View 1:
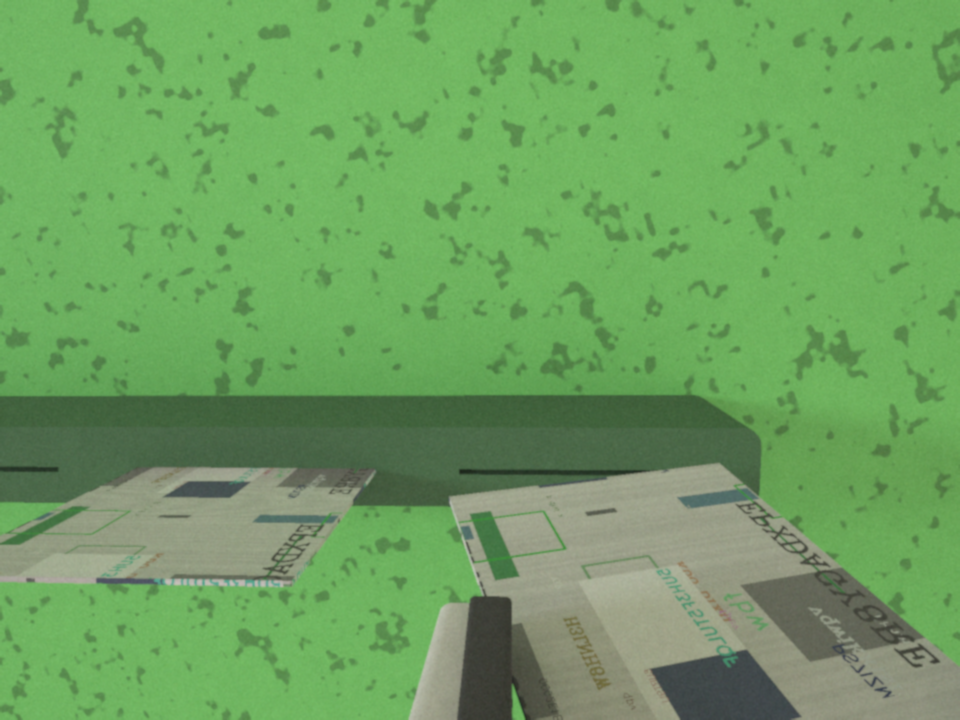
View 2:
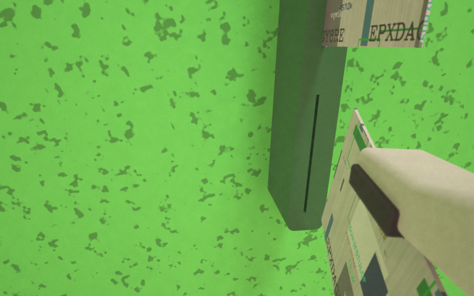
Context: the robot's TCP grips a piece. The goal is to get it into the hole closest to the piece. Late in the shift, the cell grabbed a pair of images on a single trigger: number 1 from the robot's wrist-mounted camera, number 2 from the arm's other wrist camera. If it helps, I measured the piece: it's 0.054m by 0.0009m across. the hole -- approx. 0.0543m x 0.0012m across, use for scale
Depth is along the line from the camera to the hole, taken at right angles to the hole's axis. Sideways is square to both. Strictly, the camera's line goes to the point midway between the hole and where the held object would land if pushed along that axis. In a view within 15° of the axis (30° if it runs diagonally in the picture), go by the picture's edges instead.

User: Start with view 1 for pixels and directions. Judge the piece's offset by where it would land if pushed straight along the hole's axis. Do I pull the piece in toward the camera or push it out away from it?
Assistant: Push it out away from the camera, 3.7 mm.

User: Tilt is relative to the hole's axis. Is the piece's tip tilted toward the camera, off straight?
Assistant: Yes.

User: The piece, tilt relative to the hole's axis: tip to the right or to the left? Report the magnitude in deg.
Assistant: Left, 11 degrees
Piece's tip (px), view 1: [590, 480]
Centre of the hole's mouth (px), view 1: [585, 472]
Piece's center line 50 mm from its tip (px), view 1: [759, 702]
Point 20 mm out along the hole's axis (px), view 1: [596, 505]
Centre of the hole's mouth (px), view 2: [310, 157]
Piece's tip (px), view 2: [336, 171]
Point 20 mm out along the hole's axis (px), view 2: [331, 177]
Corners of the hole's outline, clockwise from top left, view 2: [316, 97], [319, 97], [306, 210], [303, 210]
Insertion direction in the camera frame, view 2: [-0.14, -0.32, 0.93]
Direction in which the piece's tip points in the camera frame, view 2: [0.10, -0.58, 0.81]
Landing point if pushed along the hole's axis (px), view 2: [319, 155]
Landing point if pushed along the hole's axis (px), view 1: [581, 456]
